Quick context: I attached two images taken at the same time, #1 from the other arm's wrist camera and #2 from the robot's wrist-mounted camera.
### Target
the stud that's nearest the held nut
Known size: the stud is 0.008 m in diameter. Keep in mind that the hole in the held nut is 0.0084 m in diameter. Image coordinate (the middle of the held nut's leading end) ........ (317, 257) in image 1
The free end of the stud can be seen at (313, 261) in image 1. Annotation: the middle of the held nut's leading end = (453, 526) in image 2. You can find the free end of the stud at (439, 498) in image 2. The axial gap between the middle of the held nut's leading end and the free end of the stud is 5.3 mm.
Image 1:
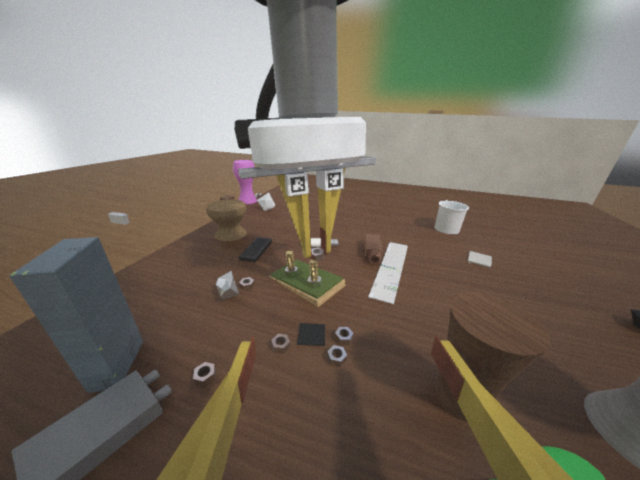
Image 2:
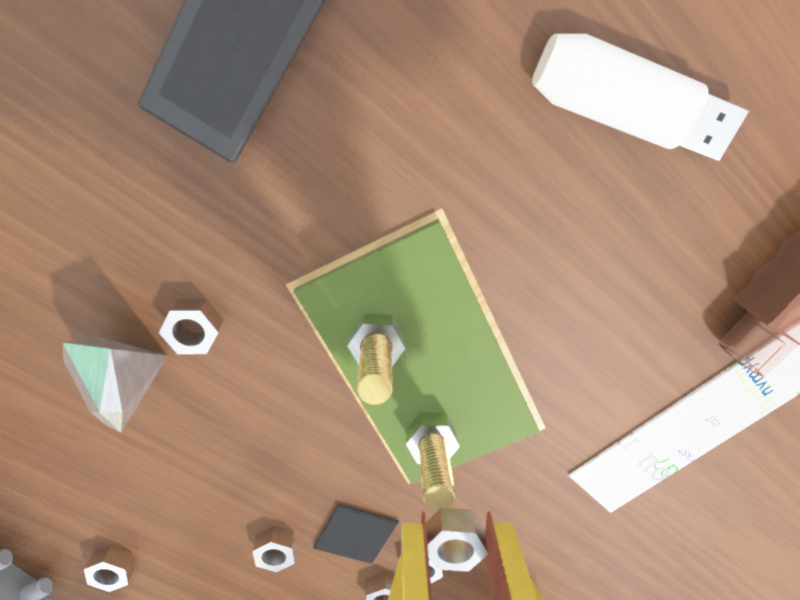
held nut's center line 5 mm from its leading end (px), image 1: (316, 252)
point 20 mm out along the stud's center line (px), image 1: (312, 242)
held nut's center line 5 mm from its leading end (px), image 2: (455, 544)
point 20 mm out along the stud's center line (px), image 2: (447, 566)
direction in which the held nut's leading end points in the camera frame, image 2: [0.02, -0.47, 0.88]
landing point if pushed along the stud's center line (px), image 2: (451, 510)
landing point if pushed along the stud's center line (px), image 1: (317, 262)
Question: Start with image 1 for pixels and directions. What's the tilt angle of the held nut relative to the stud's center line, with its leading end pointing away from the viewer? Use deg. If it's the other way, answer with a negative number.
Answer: +6.1
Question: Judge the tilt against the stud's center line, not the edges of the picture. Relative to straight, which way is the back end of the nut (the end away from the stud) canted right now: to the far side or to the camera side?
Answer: Camera side
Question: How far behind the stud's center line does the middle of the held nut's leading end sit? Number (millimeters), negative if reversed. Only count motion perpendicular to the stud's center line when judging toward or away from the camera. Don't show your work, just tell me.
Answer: -2.3
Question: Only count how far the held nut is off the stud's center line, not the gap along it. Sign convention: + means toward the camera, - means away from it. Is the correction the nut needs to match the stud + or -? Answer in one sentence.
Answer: The correction is -.
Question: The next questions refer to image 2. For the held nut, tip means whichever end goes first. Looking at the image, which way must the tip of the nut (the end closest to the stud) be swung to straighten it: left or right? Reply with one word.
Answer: left
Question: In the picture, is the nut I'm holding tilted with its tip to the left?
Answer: No
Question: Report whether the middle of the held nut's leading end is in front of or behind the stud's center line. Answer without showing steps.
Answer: behind
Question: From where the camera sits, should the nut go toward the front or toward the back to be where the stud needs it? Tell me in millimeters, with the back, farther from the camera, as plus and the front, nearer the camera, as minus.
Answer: -4.0 mm
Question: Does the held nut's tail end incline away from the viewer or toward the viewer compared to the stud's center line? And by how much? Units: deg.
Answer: 5.2° away
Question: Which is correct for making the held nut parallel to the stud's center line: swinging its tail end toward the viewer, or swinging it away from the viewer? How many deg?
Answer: 5.2° toward
